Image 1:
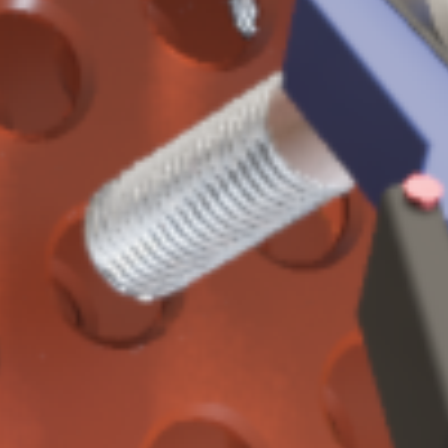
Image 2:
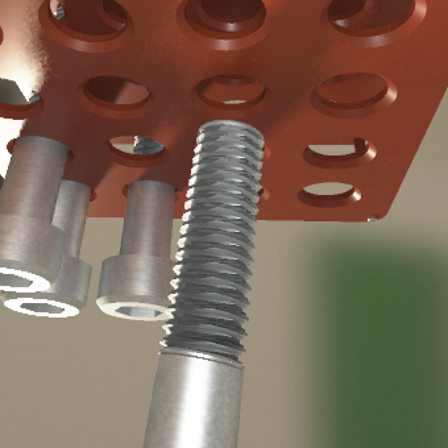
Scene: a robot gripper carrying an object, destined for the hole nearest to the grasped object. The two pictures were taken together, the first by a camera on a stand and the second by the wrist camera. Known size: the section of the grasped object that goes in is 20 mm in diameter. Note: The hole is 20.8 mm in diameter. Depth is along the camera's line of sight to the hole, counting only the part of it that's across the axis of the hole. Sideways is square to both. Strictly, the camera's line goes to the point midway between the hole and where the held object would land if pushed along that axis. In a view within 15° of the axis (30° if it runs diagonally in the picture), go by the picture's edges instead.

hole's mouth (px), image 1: (116, 272)
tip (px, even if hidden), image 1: (136, 240)
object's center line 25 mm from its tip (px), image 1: (216, 191)
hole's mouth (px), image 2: (230, 97)
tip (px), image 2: (231, 134)
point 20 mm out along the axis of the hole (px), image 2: (230, 159)
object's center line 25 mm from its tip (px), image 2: (219, 220)
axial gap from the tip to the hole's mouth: 0.0108 m
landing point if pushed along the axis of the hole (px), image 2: (231, 102)
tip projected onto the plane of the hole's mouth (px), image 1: (109, 256)
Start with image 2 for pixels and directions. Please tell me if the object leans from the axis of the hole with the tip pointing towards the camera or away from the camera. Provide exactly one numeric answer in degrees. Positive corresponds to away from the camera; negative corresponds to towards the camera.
-2
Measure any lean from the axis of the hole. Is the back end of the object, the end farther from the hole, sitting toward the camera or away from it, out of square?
Away from it
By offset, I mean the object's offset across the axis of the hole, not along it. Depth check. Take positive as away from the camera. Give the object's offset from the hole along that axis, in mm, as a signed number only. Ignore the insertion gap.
+2.8
